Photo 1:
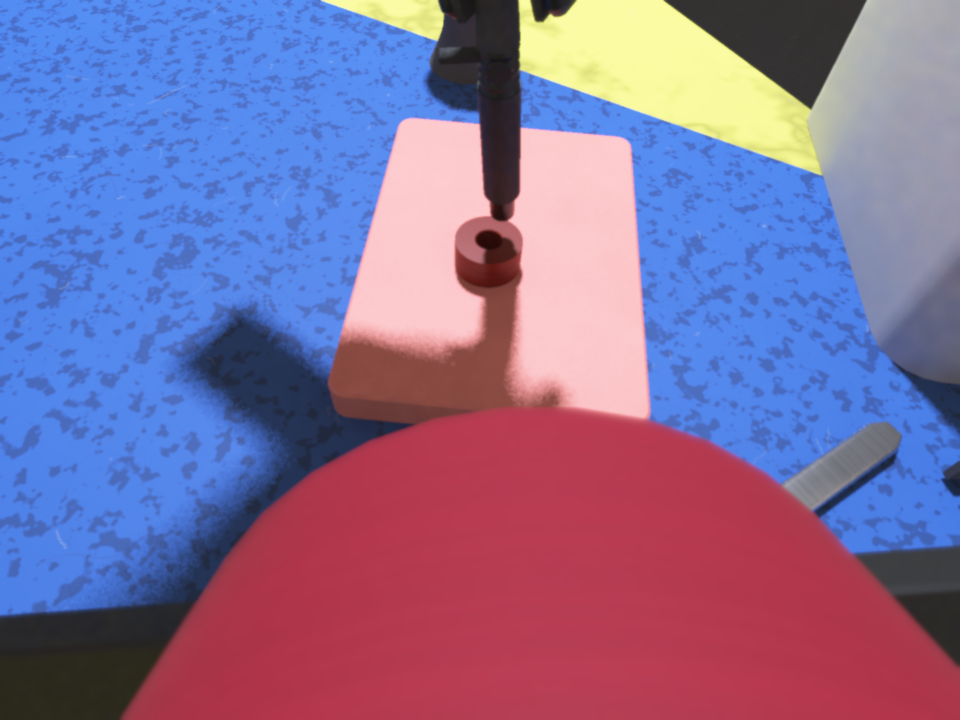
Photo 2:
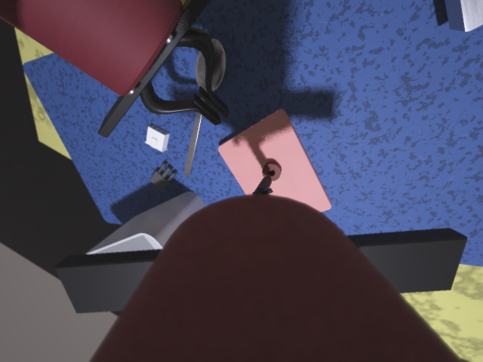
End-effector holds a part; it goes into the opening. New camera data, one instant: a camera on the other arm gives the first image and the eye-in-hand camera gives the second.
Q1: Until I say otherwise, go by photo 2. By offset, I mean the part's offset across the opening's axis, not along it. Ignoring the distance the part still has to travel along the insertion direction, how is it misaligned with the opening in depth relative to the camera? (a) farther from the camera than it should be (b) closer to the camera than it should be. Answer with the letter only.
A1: a

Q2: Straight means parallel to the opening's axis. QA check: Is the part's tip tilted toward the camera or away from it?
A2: The tip is tilted 8° away from the camera.
